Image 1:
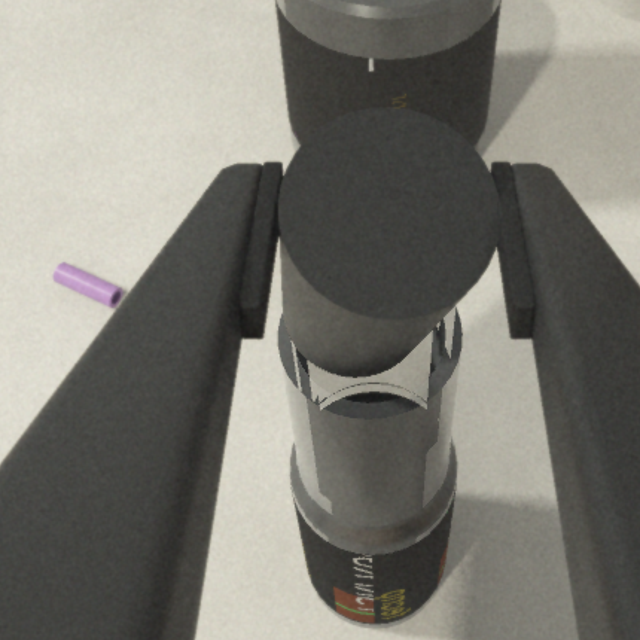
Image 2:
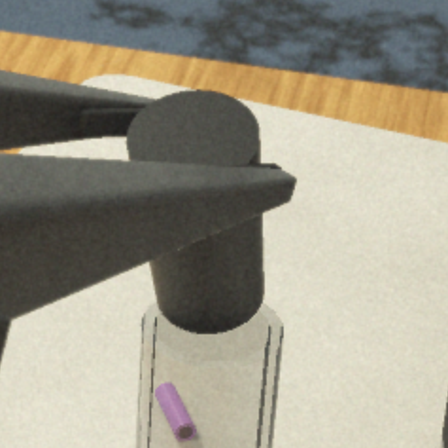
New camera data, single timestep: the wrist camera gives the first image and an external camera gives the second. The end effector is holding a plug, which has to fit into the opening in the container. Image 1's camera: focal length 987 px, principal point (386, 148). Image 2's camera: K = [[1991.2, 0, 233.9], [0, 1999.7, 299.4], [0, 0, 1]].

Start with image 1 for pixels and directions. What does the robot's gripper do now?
Swing the plug's top 6° left and 18° away from the camera, pivoting on its bottom. Move the plug 0.0022 m right and 0.0009 m towards the camera. Then slide it straight in.

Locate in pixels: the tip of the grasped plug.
(355, 304)

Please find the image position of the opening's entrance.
(370, 332)

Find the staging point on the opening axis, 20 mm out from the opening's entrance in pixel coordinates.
(368, 261)

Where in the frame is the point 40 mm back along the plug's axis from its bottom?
(386, 221)

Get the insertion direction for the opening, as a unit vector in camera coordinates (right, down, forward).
[0.00, 0.64, 0.77]

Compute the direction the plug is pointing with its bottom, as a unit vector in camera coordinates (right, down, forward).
[-0.12, 0.38, 0.92]

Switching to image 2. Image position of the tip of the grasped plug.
(210, 291)

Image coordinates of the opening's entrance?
(212, 327)

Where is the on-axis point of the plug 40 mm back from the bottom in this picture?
(194, 153)

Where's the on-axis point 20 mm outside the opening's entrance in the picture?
(218, 242)

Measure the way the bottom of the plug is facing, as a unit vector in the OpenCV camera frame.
[0.06, 0.64, 0.77]

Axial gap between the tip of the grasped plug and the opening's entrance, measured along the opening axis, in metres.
0.0070 m

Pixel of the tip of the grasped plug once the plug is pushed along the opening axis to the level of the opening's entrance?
(208, 320)

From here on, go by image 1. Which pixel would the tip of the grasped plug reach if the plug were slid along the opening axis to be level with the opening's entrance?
(356, 327)
